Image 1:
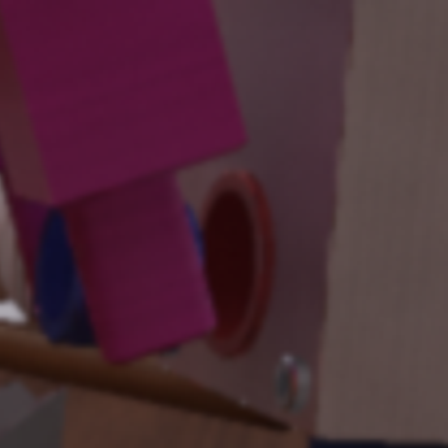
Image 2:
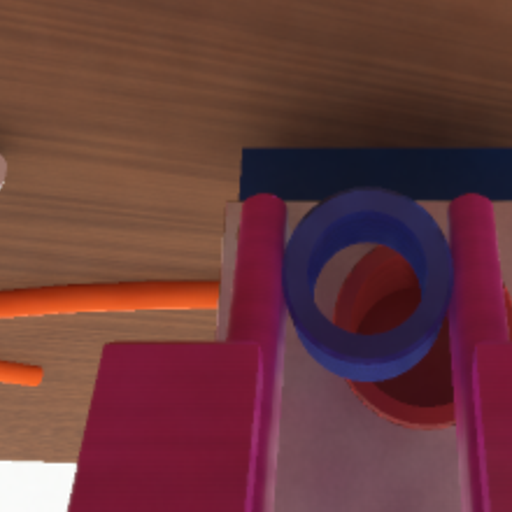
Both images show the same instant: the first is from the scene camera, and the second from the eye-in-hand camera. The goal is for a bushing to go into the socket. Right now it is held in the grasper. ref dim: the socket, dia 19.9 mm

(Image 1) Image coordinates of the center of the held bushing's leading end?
(172, 277)

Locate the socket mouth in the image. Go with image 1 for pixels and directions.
(225, 264)

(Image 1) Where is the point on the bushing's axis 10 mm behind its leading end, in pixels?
(98, 270)

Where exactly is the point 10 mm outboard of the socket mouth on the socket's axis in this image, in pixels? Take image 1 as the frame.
(154, 260)

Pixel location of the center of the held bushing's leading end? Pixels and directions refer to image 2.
(367, 297)

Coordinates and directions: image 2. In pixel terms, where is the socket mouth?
(424, 325)

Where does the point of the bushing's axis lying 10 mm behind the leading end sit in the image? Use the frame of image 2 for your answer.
(367, 281)

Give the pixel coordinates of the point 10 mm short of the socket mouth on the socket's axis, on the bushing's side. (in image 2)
(428, 309)

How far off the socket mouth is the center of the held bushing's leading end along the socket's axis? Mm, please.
10.2 mm

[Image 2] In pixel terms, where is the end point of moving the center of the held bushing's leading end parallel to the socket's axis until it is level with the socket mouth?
(367, 315)

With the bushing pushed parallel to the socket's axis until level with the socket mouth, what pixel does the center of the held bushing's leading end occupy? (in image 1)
(247, 281)

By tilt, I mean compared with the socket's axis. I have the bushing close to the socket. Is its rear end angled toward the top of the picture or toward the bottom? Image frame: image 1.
Top

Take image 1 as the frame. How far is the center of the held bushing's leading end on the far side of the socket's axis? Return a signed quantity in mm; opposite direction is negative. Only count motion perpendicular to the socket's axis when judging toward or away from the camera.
-7.5

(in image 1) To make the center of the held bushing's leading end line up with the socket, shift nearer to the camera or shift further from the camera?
Further
